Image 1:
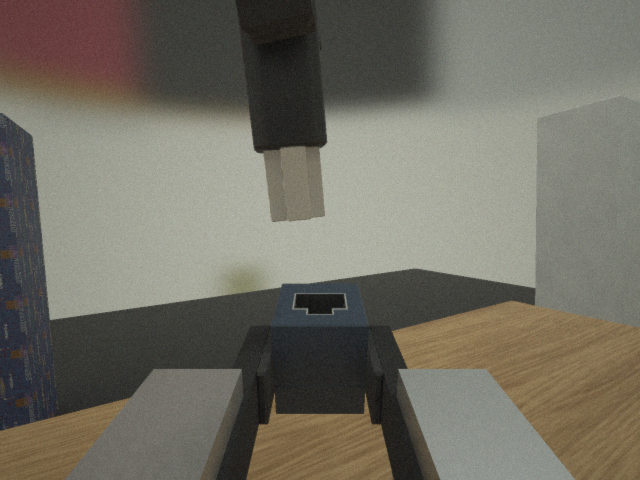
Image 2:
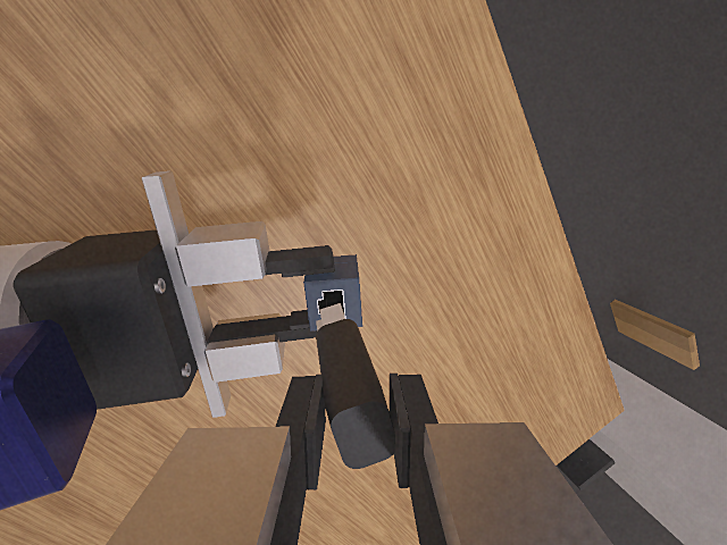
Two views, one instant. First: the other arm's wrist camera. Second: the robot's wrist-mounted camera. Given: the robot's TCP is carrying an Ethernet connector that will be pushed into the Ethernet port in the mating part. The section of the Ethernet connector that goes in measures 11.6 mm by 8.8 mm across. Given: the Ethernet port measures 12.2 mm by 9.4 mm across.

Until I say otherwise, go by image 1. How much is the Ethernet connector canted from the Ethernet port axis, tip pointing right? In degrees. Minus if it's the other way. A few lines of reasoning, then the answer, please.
Tip at [297, 217]
30 mm back along its center line: [282, 74]
If it were straight, that would be at [293, 69]
The difference has a component of 12.2 px left
At about 4.96 px/mm, that's 12.2 / 4.96 = 2.5 mm
Its back end leans asin(2.5 / 30) = 5° that way, so its tip points right
Final answer: 5
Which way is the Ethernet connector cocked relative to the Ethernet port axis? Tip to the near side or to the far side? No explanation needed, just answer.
Near side
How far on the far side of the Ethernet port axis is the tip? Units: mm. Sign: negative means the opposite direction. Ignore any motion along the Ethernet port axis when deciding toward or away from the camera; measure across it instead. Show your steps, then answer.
Image 1: tip at [297, 217], Ethernet port at [319, 301]
Image 2: tip at [335, 322], Ethernet port at [334, 305]
Let g be the gap along the axis, d the offset away from image 1's camera, and s the offset to the right in image 1
s ≈ -5.1 mm
In image 1 it looks 18.5 mm out along the axis: 0.87 g + 0.49 d + 0.02 s = 18.5
In image 2 it looks 0.5 mm across the axis (right is positive): 0.99 d + 0.15 s = 0.5
Solving: g = 20.7 mm, d = 1.3 mm
Final answer: 1.3
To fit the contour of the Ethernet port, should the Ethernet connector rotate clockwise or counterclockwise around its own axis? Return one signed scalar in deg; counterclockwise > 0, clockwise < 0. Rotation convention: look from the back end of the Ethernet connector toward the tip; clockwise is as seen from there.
-11
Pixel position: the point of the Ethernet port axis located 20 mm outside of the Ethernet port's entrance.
[319, 221]
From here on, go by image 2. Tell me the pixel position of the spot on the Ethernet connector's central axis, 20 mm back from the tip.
[343, 354]
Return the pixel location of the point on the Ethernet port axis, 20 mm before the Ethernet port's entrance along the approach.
[333, 335]
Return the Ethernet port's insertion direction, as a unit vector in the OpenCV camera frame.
[-0.06, -0.39, 0.92]
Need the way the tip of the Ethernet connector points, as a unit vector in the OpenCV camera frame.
[-0.19, -0.30, 0.94]
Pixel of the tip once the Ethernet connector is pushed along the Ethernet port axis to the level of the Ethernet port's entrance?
[335, 293]
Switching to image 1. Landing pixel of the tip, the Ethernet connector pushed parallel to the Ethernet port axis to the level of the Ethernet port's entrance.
[299, 299]
